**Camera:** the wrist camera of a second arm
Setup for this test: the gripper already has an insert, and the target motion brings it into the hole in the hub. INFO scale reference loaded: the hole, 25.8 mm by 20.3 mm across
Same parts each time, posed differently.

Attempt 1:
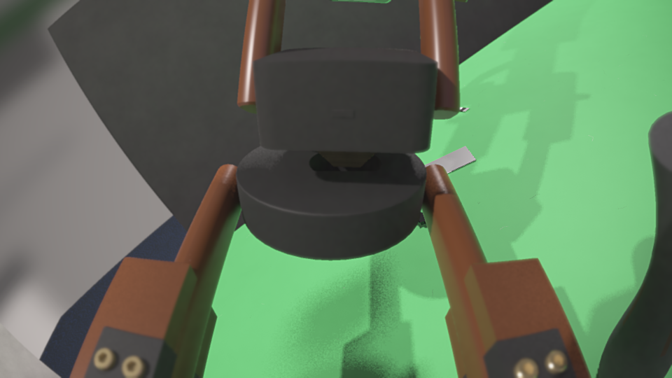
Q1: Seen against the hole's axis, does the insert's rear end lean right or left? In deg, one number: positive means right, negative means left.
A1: -1

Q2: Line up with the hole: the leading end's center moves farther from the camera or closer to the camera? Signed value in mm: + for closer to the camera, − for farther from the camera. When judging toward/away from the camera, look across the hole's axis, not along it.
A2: -2

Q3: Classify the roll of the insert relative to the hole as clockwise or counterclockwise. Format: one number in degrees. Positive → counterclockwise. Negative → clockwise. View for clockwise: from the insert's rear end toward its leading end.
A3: -5
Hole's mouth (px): [345, 162]

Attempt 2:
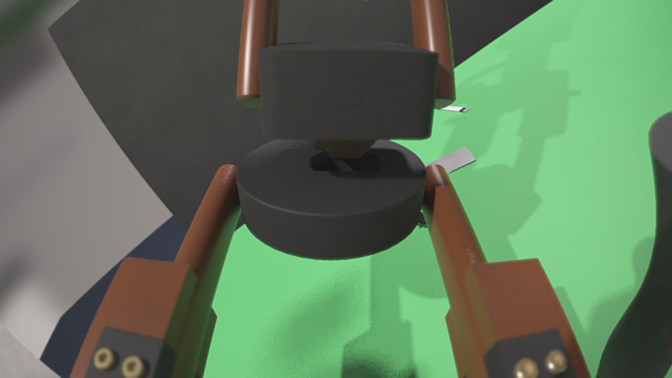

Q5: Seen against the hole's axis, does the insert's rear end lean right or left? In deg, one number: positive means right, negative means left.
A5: 0

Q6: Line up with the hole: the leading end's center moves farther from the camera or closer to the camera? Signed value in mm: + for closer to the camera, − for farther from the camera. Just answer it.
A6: 0

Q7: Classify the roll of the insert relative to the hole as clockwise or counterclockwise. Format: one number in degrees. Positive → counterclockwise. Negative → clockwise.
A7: 0
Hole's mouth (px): [345, 162]

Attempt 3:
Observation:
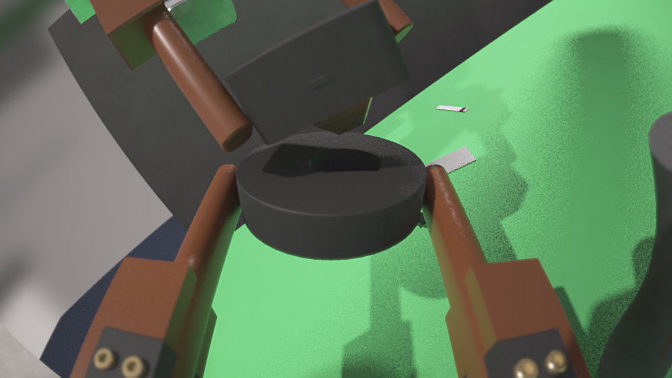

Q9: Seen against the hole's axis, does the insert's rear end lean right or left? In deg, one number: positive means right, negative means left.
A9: -26

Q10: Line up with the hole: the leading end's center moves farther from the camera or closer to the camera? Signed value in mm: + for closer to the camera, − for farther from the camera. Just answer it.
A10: +7

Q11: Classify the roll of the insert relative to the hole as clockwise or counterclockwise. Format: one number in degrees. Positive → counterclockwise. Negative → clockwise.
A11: +2
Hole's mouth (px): [345, 162]

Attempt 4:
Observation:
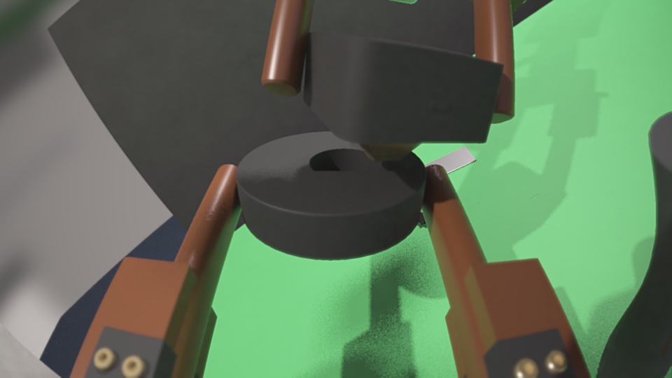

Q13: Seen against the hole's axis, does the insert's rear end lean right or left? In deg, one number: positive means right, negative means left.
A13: +5

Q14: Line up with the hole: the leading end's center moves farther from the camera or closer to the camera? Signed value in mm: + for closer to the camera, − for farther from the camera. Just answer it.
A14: -5

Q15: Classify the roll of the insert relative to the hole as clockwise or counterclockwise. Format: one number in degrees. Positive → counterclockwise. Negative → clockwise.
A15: +18
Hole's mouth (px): [345, 162]

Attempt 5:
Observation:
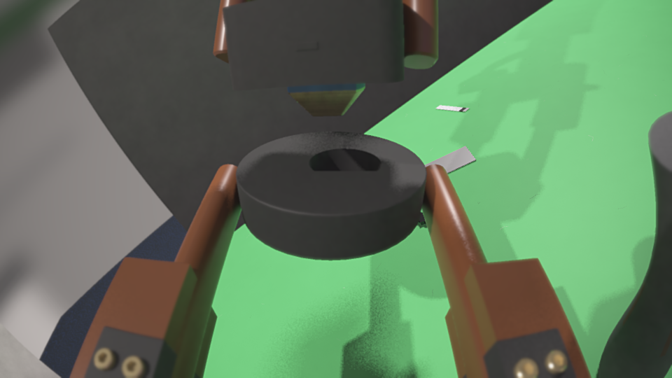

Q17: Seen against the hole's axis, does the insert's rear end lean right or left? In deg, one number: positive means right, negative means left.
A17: -4

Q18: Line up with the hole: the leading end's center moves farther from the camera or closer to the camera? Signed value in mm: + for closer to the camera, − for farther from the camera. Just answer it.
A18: +1

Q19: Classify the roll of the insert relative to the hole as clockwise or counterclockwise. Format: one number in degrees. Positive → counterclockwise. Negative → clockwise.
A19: -8
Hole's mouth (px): [345, 162]

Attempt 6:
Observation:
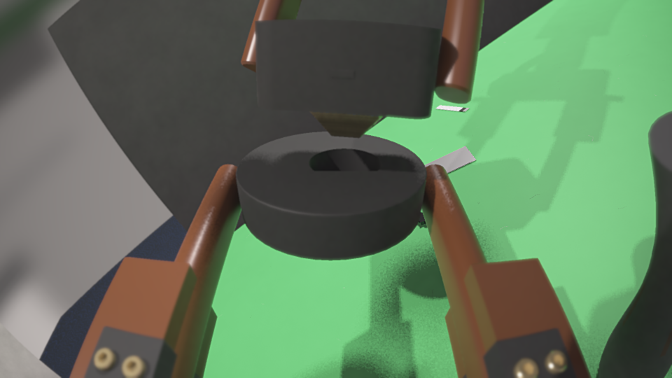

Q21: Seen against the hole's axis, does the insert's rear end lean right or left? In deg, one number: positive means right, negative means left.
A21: +2

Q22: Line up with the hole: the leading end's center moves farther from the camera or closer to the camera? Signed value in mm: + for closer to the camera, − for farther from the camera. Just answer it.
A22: 0

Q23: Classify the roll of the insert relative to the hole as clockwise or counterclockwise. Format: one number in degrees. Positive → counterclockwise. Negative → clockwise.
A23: -6
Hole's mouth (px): [345, 162]

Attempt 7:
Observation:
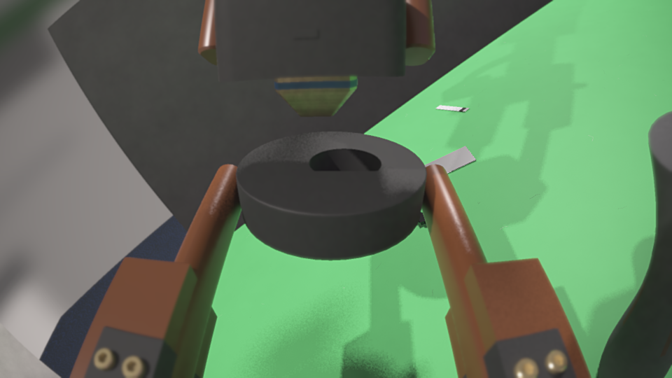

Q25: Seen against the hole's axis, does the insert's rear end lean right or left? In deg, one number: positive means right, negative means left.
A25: -1

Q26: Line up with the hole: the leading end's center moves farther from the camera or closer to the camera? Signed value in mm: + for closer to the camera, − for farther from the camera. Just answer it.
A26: -5

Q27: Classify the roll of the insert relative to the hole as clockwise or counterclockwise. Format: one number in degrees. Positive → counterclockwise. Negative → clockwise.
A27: -1
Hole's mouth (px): [345, 162]

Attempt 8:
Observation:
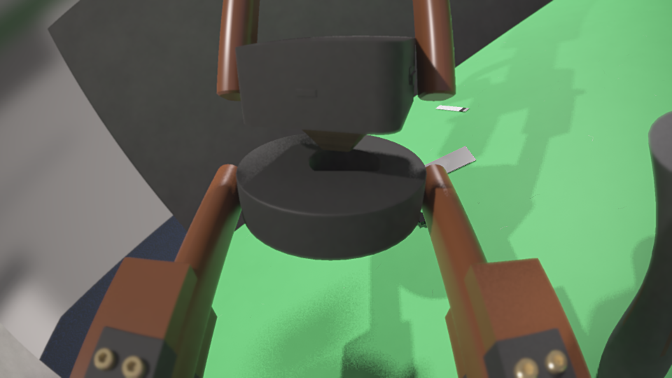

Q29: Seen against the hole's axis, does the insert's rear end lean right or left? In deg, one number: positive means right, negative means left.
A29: -2

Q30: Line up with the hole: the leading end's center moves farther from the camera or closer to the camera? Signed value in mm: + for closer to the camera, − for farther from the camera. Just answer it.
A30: +1

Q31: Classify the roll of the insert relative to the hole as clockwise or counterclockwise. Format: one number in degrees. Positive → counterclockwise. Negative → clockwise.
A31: -19
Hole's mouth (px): [345, 162]
